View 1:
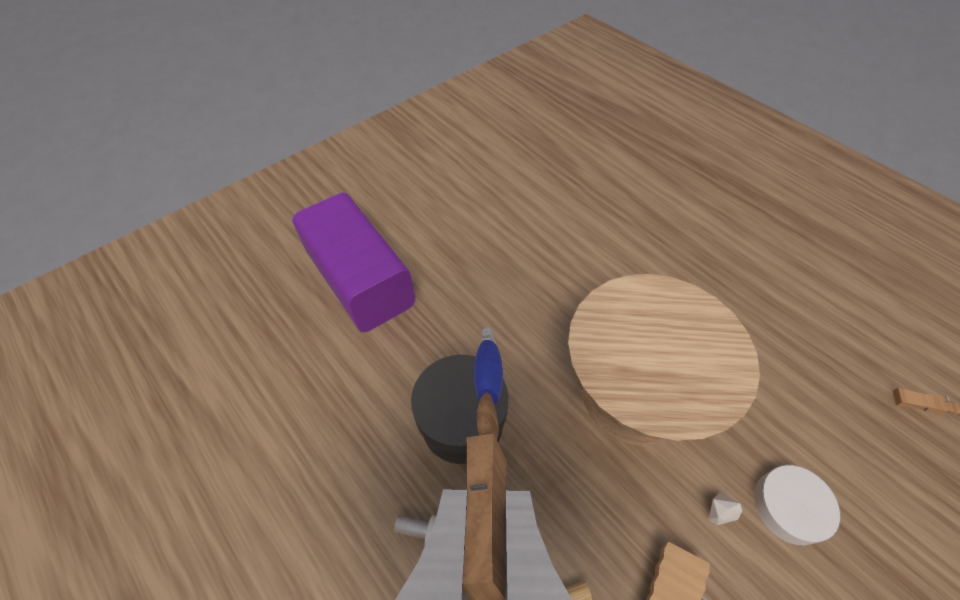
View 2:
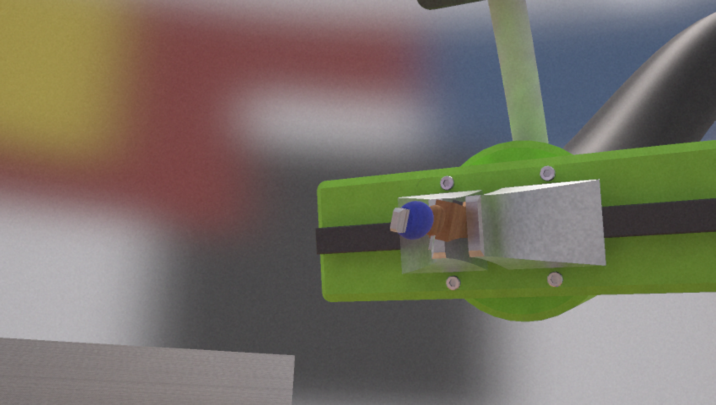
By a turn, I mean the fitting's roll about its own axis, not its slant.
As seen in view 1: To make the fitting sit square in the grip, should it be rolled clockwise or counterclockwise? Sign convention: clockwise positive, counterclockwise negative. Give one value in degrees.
16
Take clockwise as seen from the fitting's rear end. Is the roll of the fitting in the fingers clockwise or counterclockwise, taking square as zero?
Counterclockwise
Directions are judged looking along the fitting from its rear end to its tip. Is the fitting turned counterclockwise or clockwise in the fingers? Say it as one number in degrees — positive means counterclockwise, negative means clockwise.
16
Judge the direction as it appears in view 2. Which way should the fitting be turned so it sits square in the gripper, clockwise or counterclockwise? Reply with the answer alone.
Counterclockwise
